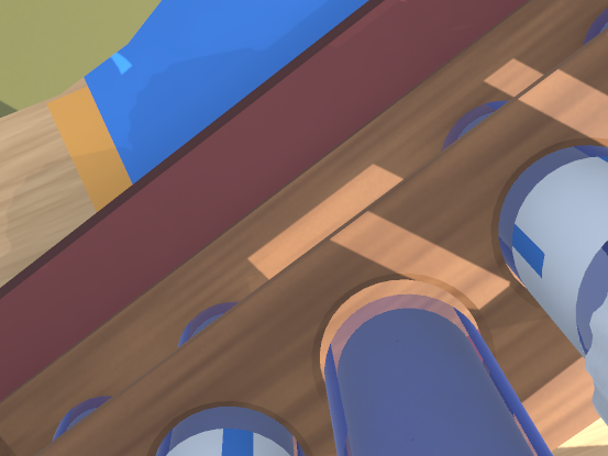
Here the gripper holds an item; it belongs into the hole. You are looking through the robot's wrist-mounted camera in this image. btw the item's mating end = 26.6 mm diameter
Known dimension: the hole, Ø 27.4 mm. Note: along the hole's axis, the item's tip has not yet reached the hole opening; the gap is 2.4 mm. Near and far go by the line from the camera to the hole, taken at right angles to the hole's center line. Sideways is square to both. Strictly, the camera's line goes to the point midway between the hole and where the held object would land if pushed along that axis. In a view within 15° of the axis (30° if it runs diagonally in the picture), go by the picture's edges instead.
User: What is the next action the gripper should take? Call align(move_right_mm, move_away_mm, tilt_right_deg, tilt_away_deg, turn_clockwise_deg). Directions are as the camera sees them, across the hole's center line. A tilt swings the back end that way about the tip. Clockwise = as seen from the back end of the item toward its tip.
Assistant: align(0.1, -0.2, 0, 0, 0)
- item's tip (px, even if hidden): (405,369)
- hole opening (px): (403,360)
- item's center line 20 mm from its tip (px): (432,442)
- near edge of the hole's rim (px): (375,286)
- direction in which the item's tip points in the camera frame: [0.04, -0.13, 0.99]
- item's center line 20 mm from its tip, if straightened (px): (432,442)
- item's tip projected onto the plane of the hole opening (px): (403,362)
